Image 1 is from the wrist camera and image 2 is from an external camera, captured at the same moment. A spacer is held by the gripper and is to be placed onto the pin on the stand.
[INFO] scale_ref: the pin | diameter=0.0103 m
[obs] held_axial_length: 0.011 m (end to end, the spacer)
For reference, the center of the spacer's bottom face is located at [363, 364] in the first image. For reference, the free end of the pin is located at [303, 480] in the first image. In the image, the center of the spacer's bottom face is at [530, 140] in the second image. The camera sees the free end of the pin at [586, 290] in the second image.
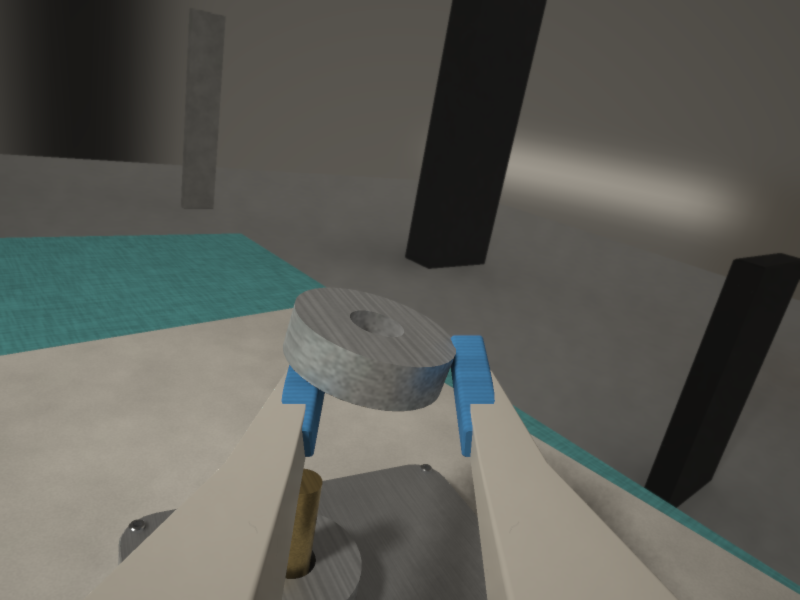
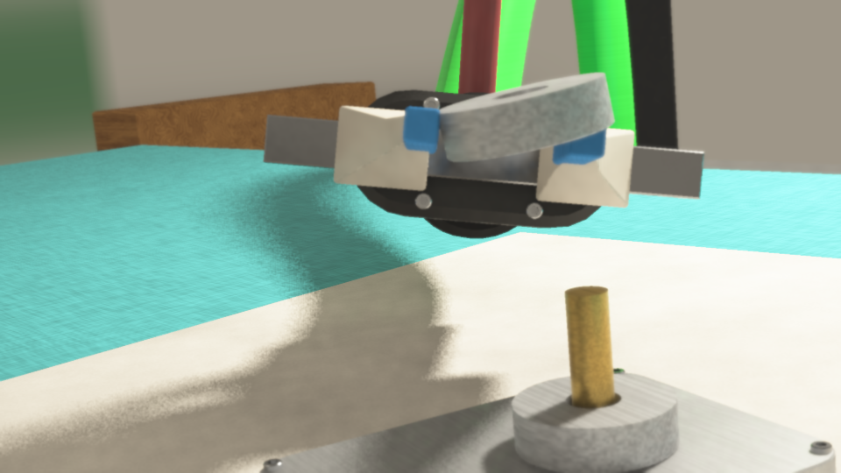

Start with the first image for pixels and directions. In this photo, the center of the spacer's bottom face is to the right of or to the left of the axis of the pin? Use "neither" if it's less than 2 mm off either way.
Right

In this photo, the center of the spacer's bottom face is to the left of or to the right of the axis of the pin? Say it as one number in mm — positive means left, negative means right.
-10.5

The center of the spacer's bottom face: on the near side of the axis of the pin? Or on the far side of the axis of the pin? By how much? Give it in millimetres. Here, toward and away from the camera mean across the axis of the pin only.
Near side, 0.9 mm

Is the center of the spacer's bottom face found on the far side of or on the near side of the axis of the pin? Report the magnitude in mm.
Near side, 0.9 mm

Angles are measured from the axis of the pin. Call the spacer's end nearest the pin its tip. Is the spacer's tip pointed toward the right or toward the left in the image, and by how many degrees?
Toward the left, 8°

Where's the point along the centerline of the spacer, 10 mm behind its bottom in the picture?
[375, 328]

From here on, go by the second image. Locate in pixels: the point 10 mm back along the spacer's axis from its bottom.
[521, 97]

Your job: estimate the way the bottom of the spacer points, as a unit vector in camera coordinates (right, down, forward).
[0.23, 0.96, 0.18]

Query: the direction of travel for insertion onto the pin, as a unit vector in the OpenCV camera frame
[0.09, 0.98, 0.18]

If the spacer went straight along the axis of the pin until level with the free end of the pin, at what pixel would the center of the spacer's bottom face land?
[541, 294]

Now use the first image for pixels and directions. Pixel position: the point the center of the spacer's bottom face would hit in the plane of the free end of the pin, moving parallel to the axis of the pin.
[342, 488]
